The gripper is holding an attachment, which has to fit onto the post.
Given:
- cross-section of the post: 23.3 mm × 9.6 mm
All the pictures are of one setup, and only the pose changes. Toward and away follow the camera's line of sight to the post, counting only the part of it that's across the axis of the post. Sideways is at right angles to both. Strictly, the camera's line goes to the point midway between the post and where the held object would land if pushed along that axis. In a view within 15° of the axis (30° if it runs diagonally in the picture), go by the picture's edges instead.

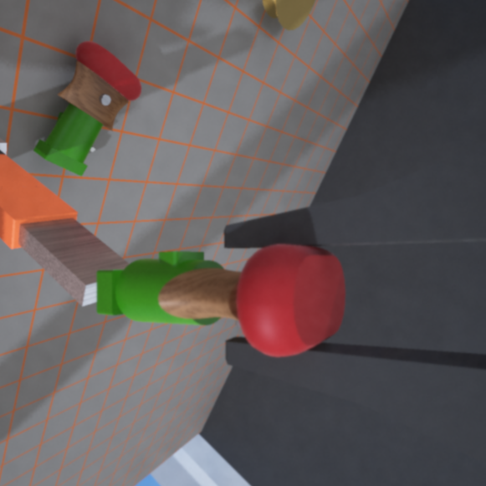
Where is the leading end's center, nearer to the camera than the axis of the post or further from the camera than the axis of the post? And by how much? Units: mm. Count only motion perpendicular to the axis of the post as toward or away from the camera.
Nearer, 3.9 mm
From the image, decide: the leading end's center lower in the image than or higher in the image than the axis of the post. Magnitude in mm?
Higher, 4.0 mm
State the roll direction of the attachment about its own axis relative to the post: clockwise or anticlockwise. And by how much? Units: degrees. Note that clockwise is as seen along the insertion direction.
Clockwise, 12°
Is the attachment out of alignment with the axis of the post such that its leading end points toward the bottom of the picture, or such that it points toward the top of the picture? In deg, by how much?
Down, 24°
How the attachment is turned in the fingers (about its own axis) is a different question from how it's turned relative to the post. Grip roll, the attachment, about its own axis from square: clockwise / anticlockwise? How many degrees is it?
0°
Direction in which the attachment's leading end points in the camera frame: [-0.84, 0.02, 0.54]

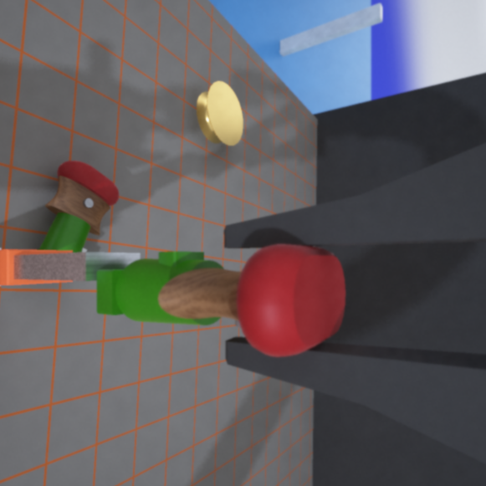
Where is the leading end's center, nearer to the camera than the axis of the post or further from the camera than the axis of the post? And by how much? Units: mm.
Further, 6.6 mm
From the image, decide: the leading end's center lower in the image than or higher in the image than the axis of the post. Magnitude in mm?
Lower, 8.3 mm
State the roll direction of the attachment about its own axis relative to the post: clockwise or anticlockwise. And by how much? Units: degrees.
0°
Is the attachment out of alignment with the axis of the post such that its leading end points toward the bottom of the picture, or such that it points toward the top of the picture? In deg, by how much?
0°
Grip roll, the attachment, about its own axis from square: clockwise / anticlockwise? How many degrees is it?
0°
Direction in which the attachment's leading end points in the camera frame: [-0.84, 0.02, 0.54]

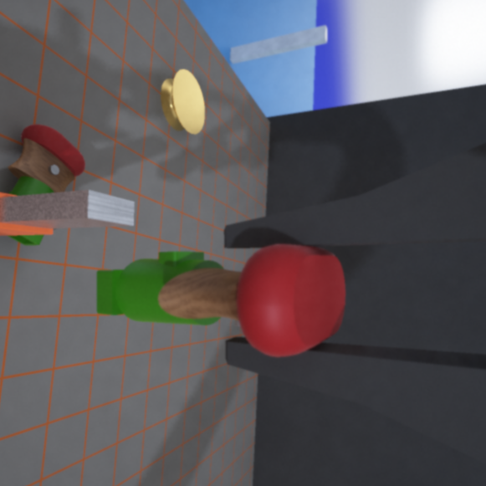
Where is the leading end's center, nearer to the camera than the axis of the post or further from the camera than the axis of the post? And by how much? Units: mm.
Further, 2.7 mm
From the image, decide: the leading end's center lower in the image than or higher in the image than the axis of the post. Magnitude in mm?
Lower, 29.5 mm
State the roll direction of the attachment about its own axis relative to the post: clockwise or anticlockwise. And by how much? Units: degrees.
Anticlockwise, 2°
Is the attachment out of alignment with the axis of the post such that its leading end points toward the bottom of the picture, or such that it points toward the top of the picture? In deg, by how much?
Down, 2°
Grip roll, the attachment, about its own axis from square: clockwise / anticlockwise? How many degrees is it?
0°
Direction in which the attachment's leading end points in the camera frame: [-0.84, 0.02, 0.54]

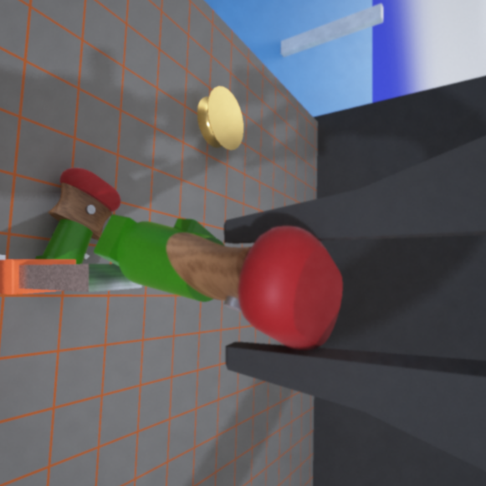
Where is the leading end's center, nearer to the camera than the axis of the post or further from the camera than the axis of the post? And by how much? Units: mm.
Further, 3.1 mm
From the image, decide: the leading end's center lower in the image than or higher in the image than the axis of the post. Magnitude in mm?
Higher, 10.0 mm
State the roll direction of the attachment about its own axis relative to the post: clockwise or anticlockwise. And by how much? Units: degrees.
Clockwise, 23°
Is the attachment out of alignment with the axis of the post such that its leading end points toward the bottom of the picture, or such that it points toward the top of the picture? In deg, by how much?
Up, 12°
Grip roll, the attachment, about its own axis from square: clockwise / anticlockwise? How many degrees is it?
Clockwise, 23°
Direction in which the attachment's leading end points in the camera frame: [-0.83, -0.18, 0.53]
